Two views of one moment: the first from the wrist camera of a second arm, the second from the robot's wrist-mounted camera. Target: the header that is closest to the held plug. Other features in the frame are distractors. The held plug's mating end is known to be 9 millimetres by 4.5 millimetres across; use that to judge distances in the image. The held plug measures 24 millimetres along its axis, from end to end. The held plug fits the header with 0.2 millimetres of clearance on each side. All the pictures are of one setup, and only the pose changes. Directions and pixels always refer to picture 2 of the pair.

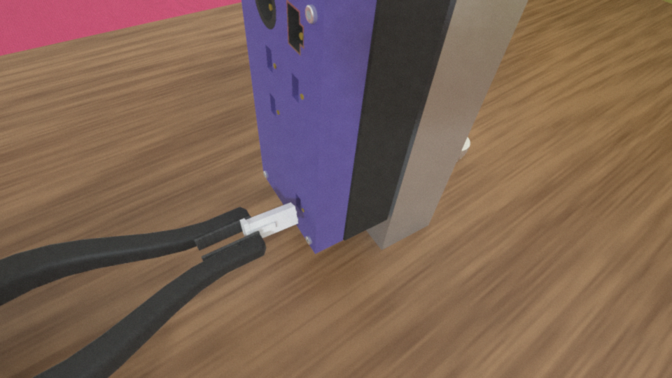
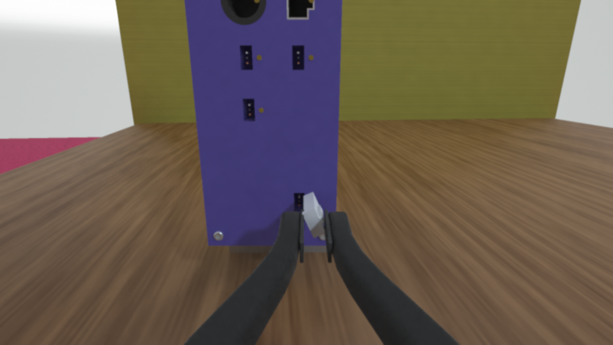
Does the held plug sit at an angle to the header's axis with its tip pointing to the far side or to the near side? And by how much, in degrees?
Far side, 3.4 degrees
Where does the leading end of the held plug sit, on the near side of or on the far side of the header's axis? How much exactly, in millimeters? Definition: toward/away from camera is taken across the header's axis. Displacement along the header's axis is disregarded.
Near side, 1.8 mm
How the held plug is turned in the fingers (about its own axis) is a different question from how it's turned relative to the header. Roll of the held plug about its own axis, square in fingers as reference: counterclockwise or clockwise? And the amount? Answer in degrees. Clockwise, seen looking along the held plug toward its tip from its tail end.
Counterclockwise, 24.0 degrees
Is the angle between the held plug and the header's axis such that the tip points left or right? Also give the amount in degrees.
Left, 0.4 degrees
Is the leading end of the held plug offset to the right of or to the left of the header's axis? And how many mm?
Right, 5.9 mm
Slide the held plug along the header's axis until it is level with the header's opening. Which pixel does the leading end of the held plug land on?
[312, 198]

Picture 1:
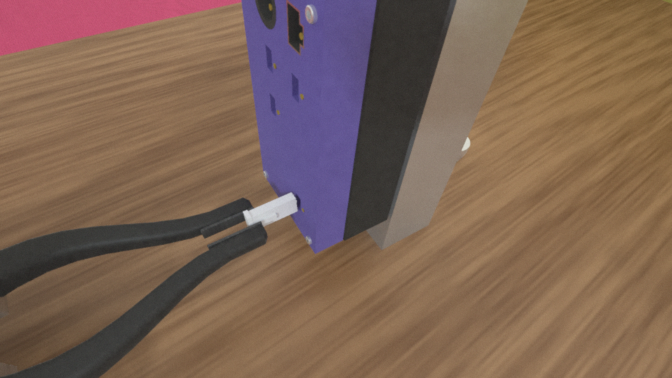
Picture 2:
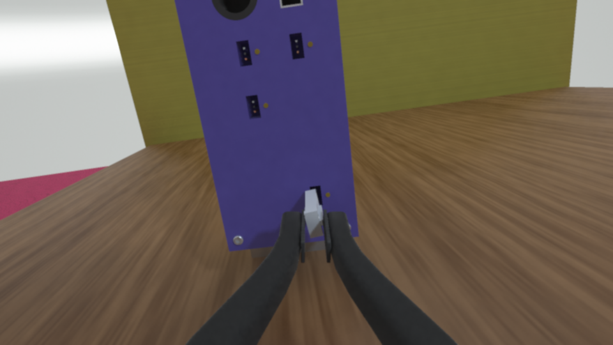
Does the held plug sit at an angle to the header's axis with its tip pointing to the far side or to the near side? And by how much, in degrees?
Near side, 2.3 degrees
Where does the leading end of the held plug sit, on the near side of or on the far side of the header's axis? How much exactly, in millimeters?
Far side, 1.0 mm
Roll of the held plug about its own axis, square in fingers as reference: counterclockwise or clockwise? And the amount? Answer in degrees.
Counterclockwise, 13.5 degrees
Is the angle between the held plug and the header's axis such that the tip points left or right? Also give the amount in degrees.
0.0 degrees
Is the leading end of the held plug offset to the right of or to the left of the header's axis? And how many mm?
Left, 1.6 mm
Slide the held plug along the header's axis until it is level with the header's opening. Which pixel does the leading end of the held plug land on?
[312, 198]
